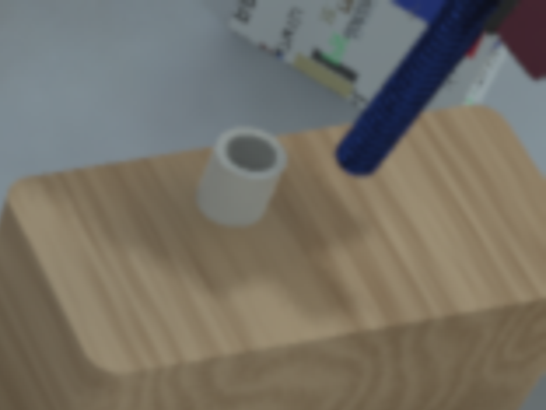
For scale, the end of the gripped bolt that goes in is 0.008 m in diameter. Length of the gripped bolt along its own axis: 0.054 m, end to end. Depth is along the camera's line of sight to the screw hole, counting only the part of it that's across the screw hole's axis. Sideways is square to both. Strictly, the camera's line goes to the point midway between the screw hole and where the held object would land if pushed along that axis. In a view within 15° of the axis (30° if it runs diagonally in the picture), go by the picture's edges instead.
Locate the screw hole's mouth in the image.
(251, 153)
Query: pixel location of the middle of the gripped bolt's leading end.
(355, 159)
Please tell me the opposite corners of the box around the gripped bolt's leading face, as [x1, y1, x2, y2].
[333, 140, 377, 178]
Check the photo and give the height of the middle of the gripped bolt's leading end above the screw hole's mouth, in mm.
0.8 mm
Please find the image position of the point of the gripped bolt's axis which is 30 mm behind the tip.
(447, 39)
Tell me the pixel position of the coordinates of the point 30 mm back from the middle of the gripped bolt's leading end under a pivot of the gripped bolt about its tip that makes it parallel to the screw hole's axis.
(426, 17)
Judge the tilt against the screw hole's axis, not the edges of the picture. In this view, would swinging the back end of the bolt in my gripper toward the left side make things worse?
No
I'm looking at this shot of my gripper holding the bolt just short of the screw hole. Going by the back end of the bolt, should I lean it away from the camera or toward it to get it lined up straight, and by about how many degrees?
Away from the camera, 5°
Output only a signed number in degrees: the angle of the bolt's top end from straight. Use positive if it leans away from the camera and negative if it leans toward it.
-5
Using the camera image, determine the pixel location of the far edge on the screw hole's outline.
(259, 136)
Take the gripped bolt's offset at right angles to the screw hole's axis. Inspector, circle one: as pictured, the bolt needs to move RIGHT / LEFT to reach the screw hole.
Left
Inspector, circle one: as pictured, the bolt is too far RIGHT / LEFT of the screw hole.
Right
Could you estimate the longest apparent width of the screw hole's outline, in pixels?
53 px
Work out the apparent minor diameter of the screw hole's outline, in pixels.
36 px
